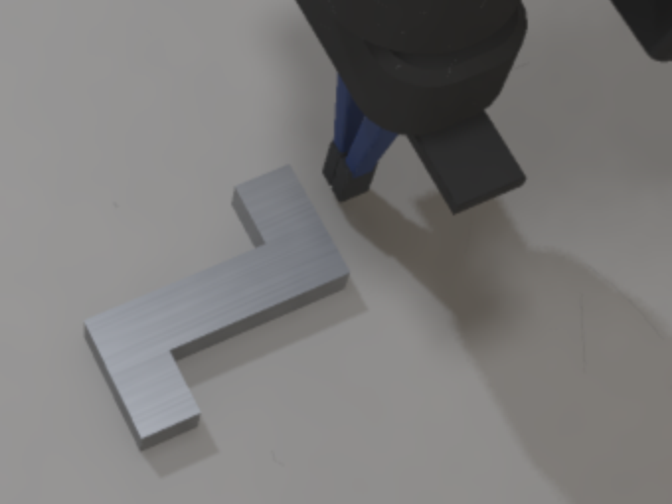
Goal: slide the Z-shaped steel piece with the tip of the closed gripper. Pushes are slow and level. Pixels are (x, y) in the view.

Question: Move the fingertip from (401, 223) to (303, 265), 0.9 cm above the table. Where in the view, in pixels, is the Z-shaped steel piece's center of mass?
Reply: (216, 304)

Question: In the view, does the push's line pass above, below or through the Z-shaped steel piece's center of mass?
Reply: Through it

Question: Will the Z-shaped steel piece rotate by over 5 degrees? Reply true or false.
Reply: false
